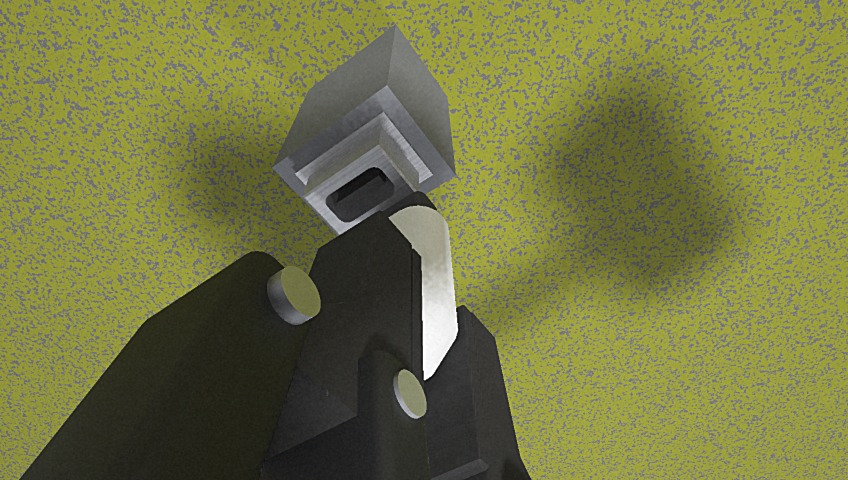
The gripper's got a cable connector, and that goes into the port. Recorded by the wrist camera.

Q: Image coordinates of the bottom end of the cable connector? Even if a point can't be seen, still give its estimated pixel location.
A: [403, 216]
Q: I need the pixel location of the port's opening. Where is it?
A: [360, 195]
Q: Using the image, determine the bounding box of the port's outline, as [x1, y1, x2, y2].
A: [321, 163, 399, 225]
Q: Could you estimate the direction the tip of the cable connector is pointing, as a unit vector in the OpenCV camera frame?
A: [-0.01, -0.58, 0.82]
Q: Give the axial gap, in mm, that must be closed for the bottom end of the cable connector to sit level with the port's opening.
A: 0 mm
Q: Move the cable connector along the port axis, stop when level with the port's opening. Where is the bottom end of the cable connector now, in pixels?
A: [403, 216]
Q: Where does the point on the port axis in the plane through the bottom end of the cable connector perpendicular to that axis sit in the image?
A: [360, 196]
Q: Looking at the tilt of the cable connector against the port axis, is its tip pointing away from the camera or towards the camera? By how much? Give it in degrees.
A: 0.8° towards
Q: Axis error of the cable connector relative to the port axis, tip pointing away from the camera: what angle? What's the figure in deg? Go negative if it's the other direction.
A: -0.8
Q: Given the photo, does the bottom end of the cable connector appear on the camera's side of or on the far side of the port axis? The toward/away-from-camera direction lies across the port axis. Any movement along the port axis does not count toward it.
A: Far side
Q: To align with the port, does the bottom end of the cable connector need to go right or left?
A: Left
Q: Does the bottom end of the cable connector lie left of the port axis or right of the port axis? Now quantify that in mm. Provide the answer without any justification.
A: 8 mm right
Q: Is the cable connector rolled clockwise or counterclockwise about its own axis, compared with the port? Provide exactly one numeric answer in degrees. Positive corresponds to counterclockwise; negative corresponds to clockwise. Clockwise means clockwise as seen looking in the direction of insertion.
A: -0.1
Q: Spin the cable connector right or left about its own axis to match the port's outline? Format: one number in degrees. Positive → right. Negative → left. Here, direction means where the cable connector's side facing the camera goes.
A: -0.1
